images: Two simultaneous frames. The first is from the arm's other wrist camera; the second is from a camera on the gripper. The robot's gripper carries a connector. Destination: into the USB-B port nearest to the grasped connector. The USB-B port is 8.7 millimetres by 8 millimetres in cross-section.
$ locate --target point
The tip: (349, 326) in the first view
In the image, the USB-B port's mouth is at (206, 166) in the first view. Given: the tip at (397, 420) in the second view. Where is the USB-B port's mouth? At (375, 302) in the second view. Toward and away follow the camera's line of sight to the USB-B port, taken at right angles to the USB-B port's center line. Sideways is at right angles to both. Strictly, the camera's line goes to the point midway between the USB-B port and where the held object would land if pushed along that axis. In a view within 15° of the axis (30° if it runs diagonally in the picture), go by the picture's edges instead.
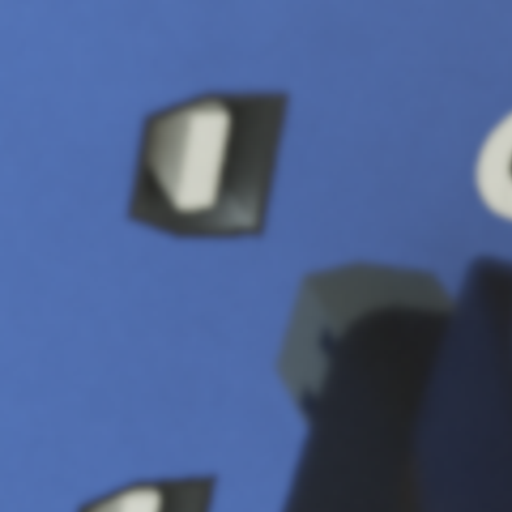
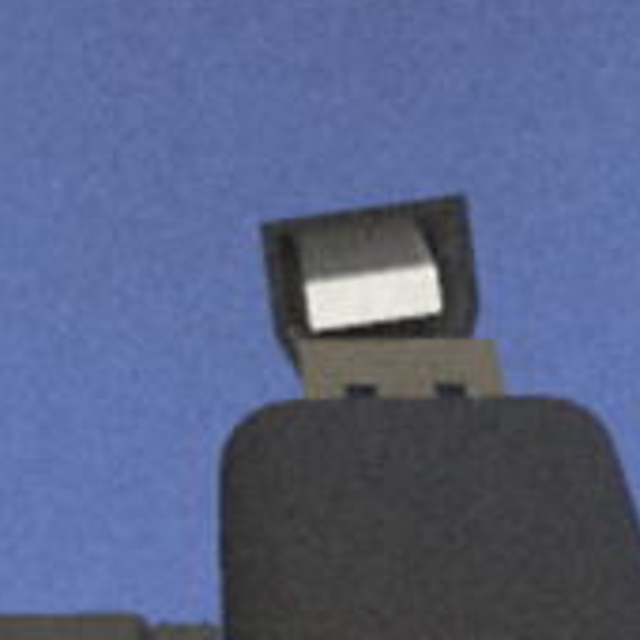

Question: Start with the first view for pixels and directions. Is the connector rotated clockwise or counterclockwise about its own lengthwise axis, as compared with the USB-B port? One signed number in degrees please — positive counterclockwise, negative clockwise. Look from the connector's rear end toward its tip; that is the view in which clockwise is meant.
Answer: -7
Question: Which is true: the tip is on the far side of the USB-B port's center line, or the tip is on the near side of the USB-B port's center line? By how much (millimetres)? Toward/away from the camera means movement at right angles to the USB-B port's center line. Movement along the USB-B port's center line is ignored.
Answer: 0 mm
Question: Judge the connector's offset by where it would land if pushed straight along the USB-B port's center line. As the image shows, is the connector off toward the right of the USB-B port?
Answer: Yes
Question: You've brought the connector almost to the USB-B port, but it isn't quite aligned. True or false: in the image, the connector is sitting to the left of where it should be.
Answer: False
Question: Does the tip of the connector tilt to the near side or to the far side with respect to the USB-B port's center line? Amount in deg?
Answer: far side, 6°
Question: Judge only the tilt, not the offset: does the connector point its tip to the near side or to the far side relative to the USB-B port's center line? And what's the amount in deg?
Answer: far side, 6°
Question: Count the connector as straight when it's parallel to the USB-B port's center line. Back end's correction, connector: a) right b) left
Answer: a
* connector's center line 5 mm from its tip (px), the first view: (377, 372)
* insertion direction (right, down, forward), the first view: [-0.38, -0.36, 0.85]
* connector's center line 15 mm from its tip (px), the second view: (423, 589)
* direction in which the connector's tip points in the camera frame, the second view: [-0.01, -0.19, 0.98]
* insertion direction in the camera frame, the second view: [-0.04, -0.07, 1.00]
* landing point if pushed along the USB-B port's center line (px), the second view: (354, 291)
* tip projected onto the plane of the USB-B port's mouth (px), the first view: (219, 152)
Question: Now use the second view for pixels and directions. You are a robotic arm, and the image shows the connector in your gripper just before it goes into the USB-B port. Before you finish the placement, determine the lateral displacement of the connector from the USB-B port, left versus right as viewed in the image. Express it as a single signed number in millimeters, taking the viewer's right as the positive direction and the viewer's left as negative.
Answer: -1 mm
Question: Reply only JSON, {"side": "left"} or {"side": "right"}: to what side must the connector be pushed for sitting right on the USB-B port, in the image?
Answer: {"side": "right"}
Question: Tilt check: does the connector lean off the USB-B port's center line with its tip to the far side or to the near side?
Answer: near side
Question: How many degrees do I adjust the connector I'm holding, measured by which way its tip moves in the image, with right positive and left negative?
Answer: -4°
